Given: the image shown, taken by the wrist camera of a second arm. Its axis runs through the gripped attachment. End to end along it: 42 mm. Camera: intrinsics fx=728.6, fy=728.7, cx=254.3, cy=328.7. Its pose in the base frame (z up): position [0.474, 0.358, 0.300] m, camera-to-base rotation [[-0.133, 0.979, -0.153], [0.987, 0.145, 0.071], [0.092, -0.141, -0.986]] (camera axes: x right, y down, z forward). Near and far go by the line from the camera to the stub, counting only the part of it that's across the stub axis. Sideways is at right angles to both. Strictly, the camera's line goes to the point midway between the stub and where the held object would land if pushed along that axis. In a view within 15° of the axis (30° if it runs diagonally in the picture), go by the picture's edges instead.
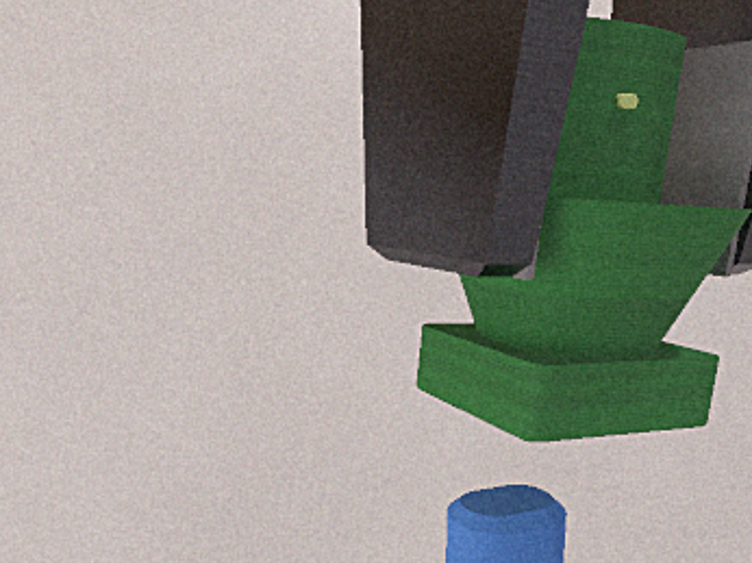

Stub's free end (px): [506, 499]
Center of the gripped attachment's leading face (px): [553, 405]
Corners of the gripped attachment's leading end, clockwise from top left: [410, 386], [571, 377], [713, 426], [529, 445]
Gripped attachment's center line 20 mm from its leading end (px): [577, 235]
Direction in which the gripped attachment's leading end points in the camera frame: [-0.06, 0.98, 0.20]
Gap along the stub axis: 13.1 mm
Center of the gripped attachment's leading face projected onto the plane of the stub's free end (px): [547, 506]
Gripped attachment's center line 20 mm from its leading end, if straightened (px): [563, 236]
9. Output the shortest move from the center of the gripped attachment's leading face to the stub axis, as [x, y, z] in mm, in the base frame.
[-0.1, -4.1, -2.5]
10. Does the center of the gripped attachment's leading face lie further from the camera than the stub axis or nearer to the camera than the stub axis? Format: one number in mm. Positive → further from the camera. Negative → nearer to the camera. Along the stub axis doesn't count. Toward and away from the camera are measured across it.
-0.6
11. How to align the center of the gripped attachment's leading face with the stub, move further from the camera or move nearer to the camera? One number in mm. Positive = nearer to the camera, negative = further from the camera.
-0.6
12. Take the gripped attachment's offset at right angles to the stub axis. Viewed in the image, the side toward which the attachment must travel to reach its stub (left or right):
Left
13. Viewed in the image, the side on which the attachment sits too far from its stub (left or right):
Right
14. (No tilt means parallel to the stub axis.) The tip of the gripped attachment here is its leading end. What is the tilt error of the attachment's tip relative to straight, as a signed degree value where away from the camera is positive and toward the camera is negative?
-4°
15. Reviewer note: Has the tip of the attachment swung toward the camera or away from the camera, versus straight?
The tip has swung 4° toward the camera.
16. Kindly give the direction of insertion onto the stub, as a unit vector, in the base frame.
[0.91, 0.19, -0.36]
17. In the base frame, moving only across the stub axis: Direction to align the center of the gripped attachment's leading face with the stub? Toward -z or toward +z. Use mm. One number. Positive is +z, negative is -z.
-2.5
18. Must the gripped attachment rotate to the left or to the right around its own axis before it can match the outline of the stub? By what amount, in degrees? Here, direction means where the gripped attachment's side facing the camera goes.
6° left
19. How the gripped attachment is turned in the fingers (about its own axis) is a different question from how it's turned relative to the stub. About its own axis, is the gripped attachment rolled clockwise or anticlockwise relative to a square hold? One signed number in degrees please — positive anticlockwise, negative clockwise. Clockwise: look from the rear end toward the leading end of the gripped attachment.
-6
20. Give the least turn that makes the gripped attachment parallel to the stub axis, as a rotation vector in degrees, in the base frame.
[2, 2, 5]
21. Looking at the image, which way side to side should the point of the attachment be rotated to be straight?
Right
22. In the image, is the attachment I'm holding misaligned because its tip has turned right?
No
